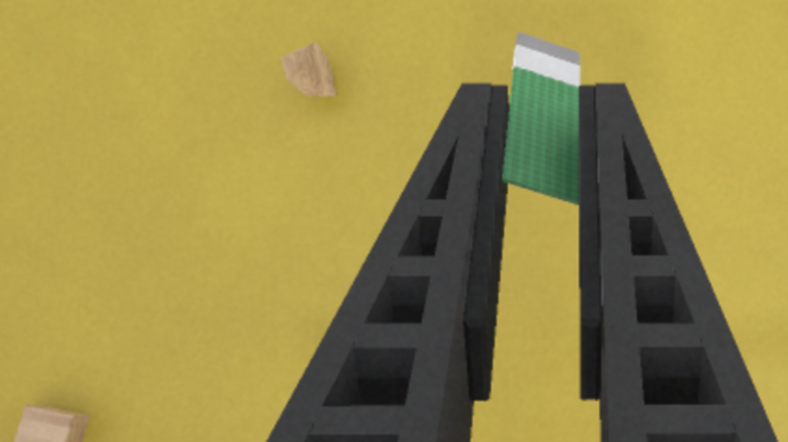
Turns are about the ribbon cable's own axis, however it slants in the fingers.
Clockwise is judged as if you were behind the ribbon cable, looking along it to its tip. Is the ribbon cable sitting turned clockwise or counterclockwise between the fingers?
clockwise
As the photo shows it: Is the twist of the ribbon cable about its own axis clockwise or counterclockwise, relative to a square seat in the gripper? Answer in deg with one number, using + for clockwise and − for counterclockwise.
21
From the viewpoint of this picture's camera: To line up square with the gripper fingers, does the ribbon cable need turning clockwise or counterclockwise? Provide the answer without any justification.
counterclockwise
